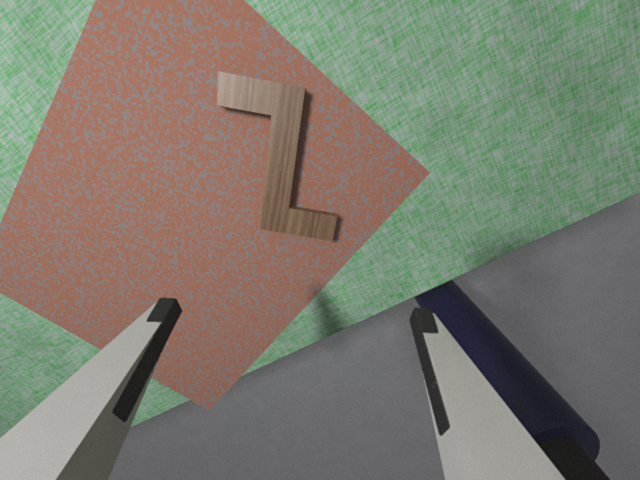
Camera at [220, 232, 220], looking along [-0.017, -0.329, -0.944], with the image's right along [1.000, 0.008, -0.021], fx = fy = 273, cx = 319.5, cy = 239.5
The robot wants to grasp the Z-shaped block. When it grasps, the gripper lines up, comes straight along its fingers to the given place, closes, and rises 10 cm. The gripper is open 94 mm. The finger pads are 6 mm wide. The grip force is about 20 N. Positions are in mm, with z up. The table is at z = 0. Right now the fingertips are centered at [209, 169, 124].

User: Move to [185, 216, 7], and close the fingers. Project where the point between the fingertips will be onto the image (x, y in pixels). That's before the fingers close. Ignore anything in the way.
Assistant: [278, 166]

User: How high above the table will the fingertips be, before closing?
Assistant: 7 mm

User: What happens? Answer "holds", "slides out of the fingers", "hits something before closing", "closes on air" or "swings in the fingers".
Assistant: holds

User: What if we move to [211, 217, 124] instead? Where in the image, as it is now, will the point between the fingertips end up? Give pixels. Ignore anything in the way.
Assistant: [297, 188]

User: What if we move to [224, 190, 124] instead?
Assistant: [334, 260]

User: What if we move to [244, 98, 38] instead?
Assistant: [353, 324]

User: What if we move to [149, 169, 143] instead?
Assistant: [116, 337]
